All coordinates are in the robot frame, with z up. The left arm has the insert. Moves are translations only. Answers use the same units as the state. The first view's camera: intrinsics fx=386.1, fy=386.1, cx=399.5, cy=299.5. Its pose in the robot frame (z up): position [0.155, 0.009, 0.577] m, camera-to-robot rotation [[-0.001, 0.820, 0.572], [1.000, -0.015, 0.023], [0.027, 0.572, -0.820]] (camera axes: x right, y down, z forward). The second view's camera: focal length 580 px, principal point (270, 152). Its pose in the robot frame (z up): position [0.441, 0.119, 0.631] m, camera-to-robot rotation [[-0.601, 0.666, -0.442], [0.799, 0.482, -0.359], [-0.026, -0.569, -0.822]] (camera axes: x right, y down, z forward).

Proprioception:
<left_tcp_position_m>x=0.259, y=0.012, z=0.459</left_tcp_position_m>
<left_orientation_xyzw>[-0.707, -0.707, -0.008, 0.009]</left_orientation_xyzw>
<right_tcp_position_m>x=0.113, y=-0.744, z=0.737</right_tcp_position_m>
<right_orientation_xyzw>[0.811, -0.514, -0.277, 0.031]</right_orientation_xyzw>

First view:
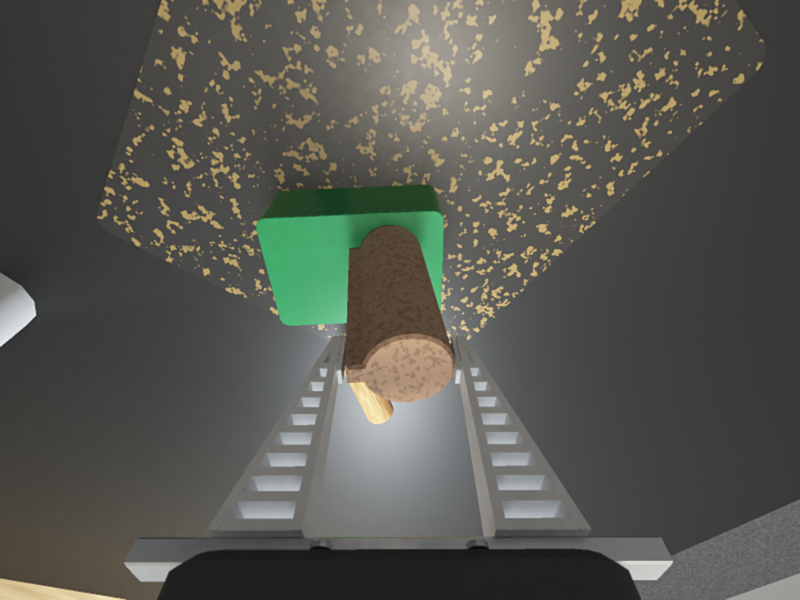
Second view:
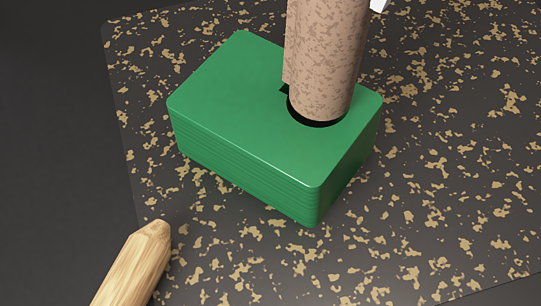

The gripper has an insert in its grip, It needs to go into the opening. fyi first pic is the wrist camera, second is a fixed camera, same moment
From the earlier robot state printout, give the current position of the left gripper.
x=0.259, y=0.012, z=0.459

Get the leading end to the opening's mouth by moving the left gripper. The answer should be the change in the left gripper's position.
x=0.002, y=0.000, z=-0.003

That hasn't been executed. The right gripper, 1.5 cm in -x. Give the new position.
x=0.098, y=-0.744, z=0.737
